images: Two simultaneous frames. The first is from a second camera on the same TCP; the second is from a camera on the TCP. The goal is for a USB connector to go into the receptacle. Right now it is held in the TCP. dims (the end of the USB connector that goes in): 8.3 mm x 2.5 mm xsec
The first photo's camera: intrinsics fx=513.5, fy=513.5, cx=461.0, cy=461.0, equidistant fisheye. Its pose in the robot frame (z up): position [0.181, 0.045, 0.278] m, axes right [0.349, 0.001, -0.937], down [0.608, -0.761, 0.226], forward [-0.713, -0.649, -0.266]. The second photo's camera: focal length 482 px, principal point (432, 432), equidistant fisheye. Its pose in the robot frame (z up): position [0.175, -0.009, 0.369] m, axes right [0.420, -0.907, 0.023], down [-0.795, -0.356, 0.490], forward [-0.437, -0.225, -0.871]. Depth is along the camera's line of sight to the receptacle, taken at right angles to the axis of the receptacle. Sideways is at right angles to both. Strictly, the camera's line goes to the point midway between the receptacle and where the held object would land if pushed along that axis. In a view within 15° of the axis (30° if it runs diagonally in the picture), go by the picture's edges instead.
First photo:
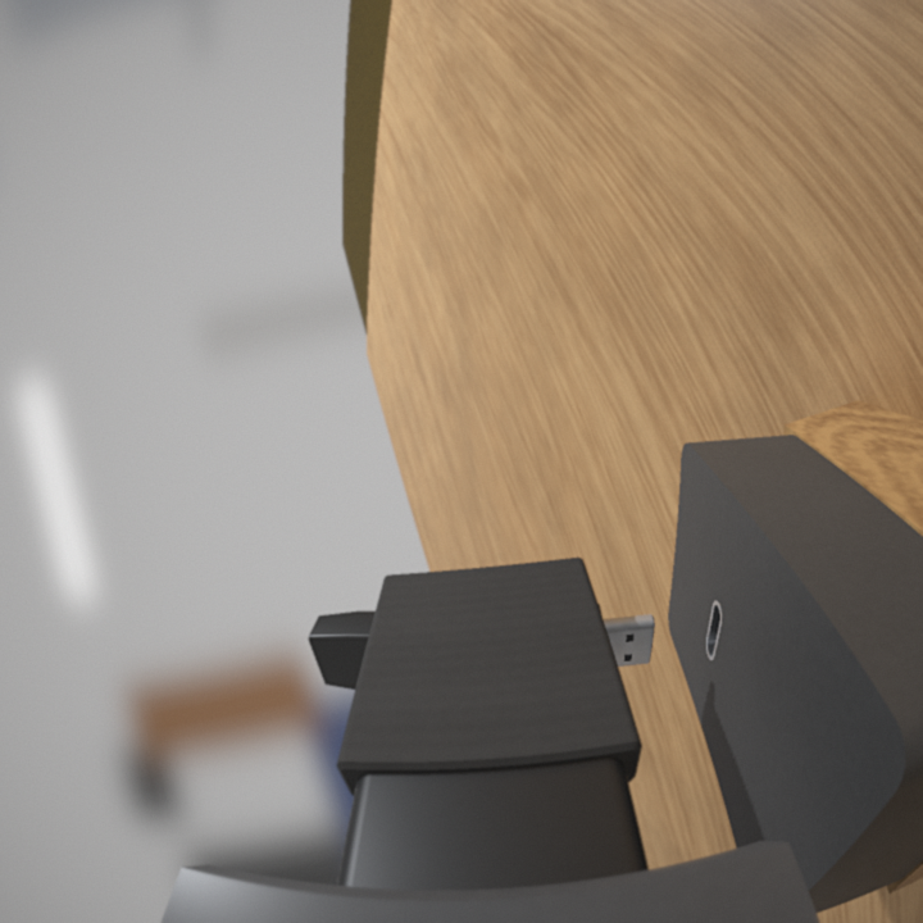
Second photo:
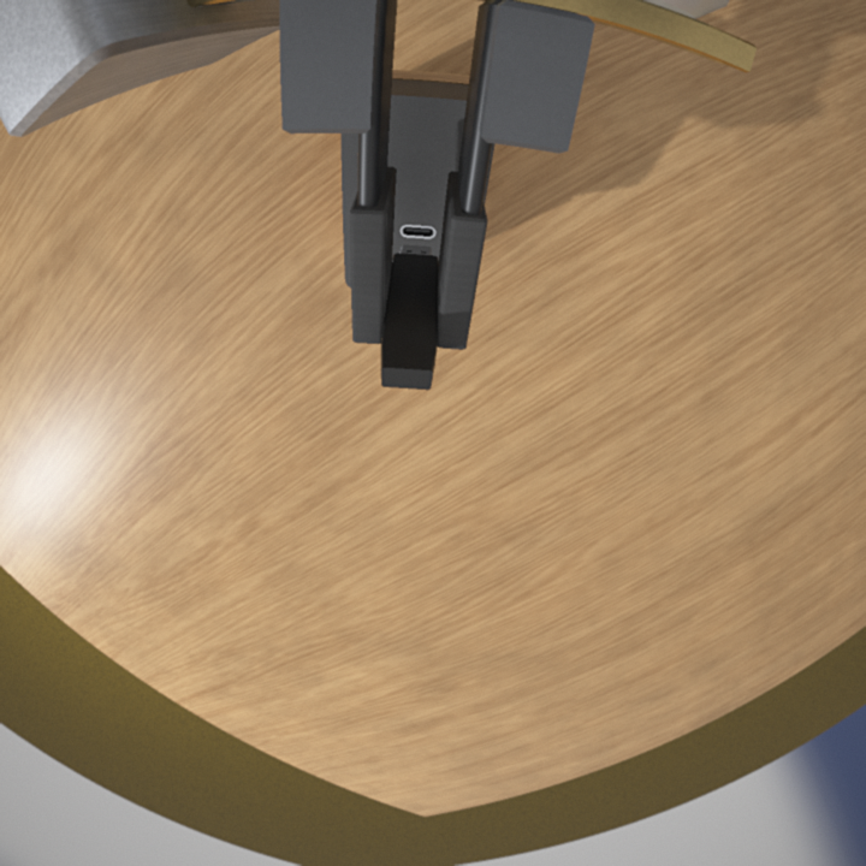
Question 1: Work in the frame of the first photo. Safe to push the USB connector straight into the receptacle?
Yes. It's lined up and straight, so push it straight in.

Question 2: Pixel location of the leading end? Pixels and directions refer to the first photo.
(651, 639)

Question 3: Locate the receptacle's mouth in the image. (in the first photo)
(713, 631)

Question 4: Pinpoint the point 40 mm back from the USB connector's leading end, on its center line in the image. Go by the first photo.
(362, 652)

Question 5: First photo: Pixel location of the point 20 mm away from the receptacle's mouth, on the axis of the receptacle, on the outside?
(572, 647)

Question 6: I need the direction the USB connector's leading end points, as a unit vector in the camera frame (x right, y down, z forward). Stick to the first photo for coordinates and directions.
[0.99, -0.07, -0.13]

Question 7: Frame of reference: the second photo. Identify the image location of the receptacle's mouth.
(418, 231)

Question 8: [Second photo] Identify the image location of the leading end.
(416, 249)

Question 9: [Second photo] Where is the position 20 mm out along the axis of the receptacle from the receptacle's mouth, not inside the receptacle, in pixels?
(415, 272)

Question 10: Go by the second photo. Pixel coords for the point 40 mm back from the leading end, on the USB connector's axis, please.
(408, 356)

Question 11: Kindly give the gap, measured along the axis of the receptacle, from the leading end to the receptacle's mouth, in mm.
9 mm

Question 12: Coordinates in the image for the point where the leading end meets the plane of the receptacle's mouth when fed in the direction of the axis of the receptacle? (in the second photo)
(418, 231)

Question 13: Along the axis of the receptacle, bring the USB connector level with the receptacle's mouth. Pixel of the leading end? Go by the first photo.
(714, 631)
